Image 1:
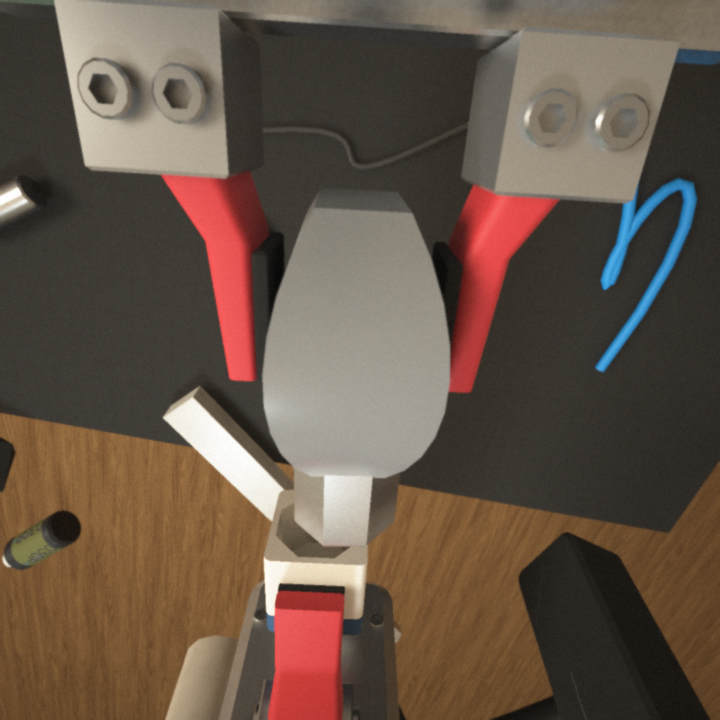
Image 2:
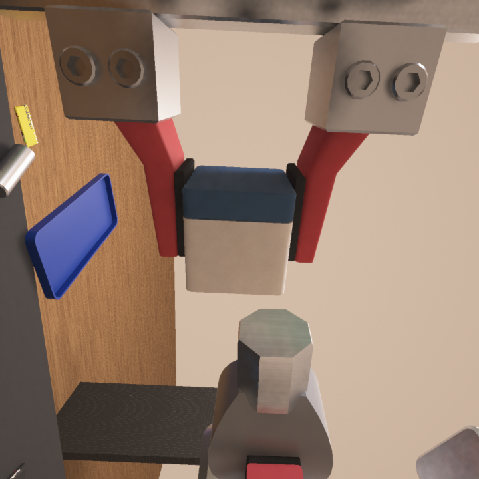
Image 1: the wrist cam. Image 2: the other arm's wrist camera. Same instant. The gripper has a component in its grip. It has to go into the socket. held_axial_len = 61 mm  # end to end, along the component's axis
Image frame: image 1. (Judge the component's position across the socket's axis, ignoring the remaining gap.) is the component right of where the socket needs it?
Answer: yes

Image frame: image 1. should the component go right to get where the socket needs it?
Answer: no

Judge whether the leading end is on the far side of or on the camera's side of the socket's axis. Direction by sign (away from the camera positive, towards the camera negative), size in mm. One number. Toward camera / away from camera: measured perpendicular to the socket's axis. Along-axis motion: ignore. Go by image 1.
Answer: -11.2

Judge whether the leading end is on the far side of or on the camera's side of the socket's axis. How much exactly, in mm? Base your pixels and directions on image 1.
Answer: Camera's side, 11.2 mm

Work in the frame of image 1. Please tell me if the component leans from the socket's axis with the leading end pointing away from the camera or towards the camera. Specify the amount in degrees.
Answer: Away, 2 degrees

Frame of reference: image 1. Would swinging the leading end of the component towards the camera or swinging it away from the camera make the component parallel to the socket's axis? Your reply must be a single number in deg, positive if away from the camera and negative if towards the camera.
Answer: -2

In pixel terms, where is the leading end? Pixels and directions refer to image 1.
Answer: [344, 509]

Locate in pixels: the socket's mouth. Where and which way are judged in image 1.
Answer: [319, 524]

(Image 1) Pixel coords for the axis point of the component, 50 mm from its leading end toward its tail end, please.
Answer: [357, 270]

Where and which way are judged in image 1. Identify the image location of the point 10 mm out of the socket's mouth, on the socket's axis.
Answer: [320, 491]

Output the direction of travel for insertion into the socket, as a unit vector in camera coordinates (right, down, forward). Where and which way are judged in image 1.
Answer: [-0.06, 0.90, 0.44]

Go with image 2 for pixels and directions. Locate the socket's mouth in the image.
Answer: [236, 268]

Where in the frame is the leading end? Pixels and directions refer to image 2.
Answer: [274, 330]

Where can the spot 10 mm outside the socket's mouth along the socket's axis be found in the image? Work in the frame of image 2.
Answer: [234, 299]

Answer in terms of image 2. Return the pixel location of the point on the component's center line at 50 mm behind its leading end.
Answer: [266, 446]

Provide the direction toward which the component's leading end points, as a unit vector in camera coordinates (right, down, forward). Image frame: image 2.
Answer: [0.00, -0.90, -0.43]

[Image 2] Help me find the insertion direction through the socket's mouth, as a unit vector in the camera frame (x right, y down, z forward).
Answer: [0.04, -0.90, -0.43]

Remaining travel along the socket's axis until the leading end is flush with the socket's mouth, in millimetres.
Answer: 15.3 mm

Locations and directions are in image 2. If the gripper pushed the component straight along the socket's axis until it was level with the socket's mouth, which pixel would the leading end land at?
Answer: [280, 282]

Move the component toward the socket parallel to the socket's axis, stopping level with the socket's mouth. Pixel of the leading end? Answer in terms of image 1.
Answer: [341, 563]

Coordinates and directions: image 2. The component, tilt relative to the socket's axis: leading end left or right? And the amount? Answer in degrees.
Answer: Left, 2 degrees

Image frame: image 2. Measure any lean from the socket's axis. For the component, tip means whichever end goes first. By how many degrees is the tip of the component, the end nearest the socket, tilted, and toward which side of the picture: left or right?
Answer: 2° to the left
